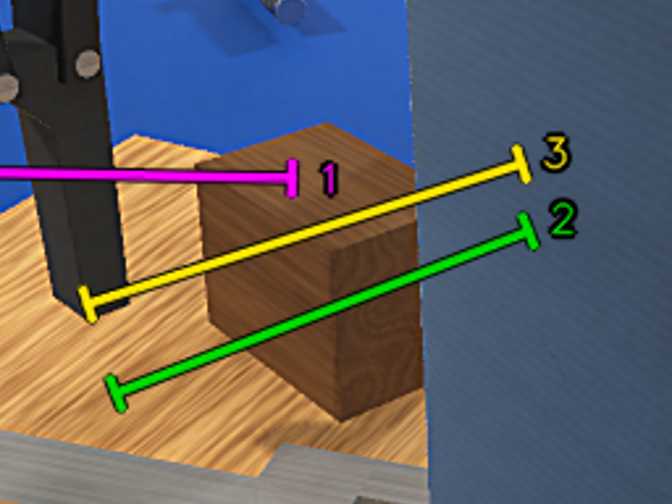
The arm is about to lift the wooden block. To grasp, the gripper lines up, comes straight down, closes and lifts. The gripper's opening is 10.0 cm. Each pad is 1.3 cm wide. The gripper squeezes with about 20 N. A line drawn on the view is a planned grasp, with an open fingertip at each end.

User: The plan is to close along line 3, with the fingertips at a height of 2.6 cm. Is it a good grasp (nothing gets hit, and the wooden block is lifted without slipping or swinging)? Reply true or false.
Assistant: true
